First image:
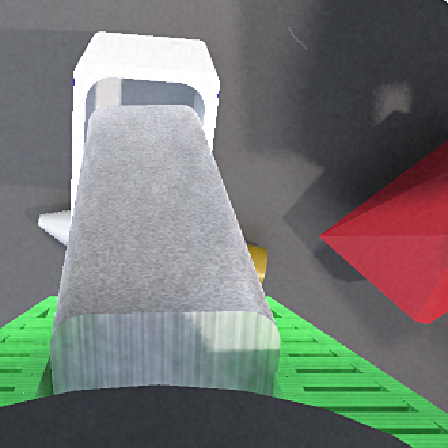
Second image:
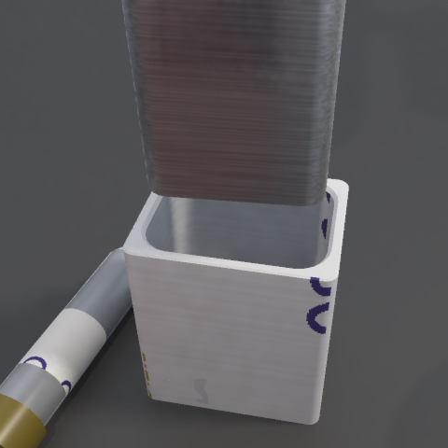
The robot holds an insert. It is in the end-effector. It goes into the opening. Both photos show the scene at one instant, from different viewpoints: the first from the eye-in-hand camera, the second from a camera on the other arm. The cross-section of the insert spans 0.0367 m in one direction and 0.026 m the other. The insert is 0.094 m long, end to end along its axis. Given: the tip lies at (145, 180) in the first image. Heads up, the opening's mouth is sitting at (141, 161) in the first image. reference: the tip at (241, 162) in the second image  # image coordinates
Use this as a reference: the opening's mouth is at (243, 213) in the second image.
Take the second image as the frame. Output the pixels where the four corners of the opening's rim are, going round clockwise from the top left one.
(176, 166), (336, 185), (324, 269), (136, 244)
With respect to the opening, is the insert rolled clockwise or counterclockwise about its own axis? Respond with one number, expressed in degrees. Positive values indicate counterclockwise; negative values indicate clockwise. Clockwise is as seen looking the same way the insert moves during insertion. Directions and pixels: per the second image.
5
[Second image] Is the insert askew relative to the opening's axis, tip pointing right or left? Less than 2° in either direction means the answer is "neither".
neither
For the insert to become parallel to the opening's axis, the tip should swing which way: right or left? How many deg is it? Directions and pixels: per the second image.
0°
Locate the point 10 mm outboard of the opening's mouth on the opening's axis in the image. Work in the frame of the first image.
(140, 173)
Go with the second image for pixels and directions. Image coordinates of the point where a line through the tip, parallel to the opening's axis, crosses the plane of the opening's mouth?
(241, 216)
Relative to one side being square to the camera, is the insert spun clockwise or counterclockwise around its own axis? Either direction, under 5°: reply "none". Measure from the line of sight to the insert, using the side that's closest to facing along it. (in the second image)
clockwise
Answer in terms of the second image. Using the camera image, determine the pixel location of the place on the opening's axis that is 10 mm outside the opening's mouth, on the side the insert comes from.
(243, 178)
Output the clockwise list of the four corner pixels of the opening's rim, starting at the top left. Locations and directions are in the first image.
(85, 75), (208, 85), (191, 236), (81, 228)
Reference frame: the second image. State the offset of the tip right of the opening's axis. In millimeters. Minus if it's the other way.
0
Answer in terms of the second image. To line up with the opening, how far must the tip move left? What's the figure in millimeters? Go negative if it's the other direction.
0
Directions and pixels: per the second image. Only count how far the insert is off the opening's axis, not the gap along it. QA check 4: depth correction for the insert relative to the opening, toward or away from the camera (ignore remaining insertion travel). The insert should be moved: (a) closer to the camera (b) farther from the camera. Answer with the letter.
b
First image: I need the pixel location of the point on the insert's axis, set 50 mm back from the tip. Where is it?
(152, 275)
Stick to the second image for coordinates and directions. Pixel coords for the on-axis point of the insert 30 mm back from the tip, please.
(239, 30)
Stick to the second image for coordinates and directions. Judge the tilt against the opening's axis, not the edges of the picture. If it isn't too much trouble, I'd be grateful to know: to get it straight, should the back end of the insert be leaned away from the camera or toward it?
Away
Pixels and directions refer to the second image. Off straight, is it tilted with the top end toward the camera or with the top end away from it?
Top toward
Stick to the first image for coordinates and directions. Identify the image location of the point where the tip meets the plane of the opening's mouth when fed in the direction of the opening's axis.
(146, 161)
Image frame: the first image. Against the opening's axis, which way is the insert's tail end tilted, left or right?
right
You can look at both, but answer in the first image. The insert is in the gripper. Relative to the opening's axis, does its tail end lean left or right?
right
